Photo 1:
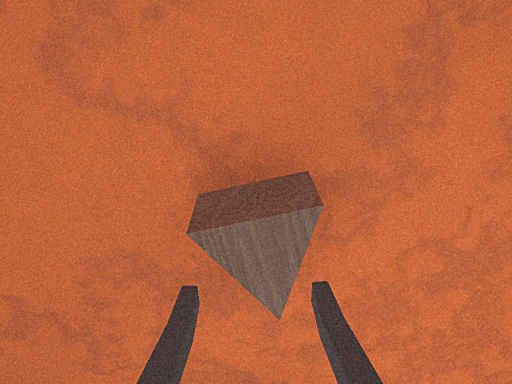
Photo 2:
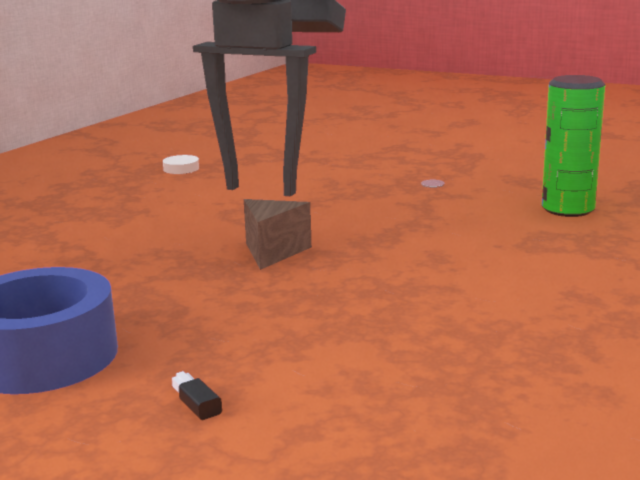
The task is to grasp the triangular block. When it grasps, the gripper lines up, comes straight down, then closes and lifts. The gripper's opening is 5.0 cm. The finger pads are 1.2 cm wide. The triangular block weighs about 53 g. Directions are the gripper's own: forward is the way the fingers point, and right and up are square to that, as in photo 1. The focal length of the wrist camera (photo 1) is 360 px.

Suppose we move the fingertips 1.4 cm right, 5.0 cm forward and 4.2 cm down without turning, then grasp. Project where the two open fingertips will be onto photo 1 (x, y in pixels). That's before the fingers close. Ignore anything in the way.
(237, 294) and (317, 292)

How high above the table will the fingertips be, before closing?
1.2 cm

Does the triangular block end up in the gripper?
No
